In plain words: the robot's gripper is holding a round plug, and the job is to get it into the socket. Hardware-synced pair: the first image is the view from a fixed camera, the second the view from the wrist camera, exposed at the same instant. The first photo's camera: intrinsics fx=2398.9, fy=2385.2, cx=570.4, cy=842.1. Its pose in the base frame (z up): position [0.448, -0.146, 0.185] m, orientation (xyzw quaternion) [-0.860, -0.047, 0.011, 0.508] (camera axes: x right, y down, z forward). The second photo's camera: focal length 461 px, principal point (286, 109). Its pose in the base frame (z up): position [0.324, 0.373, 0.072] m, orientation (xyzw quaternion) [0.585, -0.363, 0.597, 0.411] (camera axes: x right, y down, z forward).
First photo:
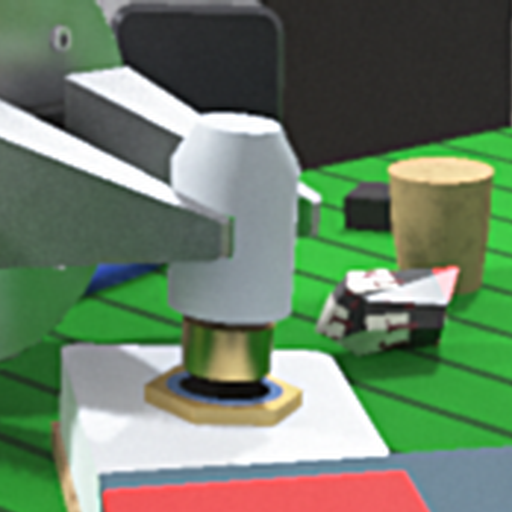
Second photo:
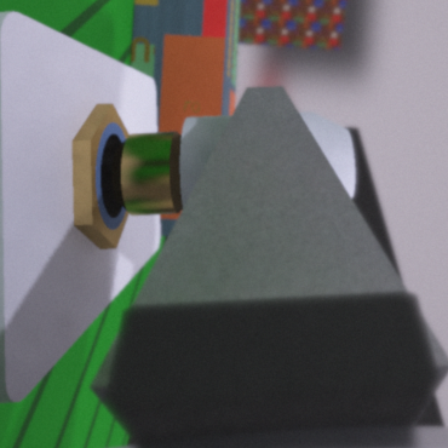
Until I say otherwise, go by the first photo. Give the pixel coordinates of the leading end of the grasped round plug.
(225, 380)

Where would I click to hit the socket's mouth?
(225, 386)

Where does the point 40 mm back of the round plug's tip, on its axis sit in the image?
(236, 163)

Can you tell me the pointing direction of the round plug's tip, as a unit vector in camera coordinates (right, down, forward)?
[-0.11, 0.88, 0.45]

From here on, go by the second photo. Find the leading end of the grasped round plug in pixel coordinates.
(121, 174)

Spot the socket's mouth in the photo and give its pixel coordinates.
(114, 175)

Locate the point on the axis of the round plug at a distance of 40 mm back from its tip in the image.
(315, 165)

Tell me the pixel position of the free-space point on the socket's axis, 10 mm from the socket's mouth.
(164, 172)

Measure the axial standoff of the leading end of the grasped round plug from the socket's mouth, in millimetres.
1.3 mm

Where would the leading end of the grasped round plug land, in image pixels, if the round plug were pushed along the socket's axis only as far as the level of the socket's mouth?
(114, 175)

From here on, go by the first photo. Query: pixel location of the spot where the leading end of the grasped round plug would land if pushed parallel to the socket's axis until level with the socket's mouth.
(225, 387)

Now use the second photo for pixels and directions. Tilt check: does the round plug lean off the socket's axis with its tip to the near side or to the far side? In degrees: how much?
0 degrees
